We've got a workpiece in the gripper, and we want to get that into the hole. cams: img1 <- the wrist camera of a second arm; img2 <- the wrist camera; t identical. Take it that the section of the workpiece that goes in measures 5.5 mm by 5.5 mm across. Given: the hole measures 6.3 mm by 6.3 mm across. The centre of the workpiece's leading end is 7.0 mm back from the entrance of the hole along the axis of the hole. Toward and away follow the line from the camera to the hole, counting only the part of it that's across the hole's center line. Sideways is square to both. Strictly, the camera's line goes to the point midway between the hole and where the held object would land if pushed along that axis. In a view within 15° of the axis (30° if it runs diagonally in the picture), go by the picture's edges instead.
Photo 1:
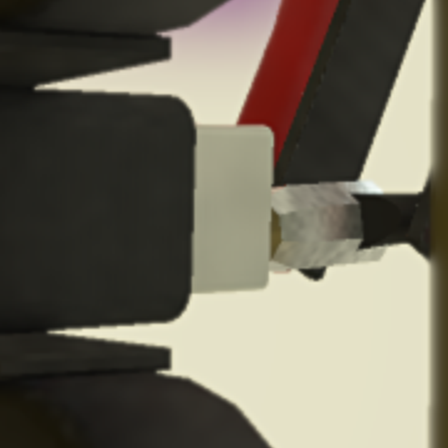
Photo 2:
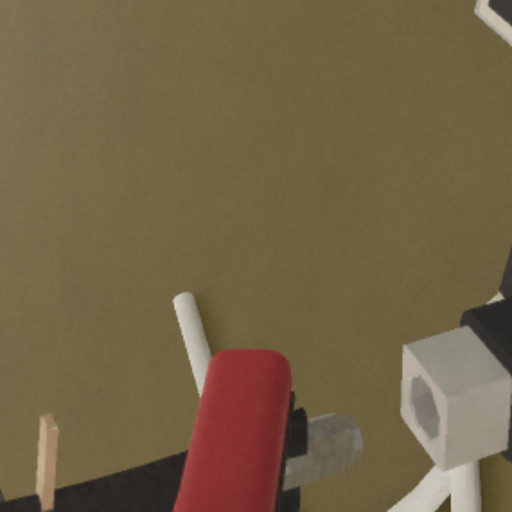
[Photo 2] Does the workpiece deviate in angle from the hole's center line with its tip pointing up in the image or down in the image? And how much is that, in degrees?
down, 1.3°
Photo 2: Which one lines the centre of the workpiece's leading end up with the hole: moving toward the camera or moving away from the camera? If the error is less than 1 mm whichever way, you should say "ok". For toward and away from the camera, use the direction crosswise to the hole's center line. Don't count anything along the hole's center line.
toward
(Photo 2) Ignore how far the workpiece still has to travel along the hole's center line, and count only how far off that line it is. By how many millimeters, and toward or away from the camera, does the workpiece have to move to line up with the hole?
3 mm toward the camera.
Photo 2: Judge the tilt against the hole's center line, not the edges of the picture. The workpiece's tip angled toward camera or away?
away
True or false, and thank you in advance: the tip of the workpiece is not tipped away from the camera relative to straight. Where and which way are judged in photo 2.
False
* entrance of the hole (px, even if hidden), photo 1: (210, 206)
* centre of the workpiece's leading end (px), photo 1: (259, 231)
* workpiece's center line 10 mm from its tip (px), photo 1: (369, 221)
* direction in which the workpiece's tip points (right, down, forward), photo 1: [-0.87, 0.09, -0.49]
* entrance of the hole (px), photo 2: (423, 407)
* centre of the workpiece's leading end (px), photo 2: (353, 436)
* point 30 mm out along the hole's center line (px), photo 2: (131, 505)
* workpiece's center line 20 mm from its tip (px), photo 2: (163, 495)
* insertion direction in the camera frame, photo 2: [0.88, -0.16, 0.45]
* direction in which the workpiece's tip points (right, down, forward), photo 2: [0.85, -0.10, 0.52]
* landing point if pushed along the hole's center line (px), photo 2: (414, 416)
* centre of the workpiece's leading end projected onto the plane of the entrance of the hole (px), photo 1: (181, 232)
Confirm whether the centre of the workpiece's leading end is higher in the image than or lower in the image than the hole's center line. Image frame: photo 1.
lower
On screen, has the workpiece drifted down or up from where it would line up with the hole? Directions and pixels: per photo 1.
Down
